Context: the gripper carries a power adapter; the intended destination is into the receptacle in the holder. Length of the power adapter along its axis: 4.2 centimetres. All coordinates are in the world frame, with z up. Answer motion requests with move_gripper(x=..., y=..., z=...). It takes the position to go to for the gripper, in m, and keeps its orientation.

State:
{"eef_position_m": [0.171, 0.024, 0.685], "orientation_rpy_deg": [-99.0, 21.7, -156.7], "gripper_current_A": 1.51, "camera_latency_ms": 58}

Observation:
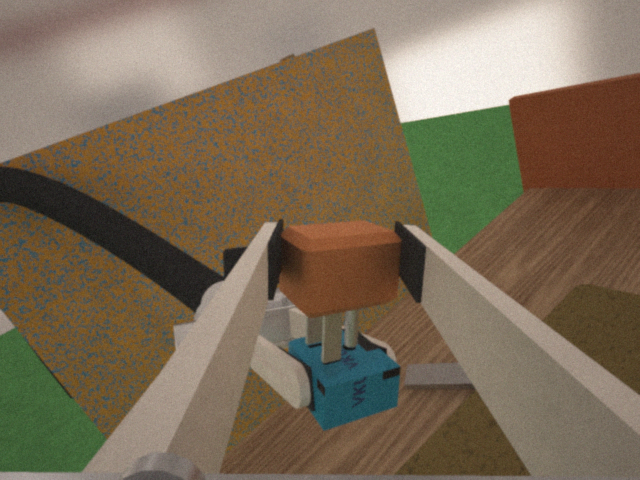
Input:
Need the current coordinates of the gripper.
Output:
[0.171, 0.024, 0.685]
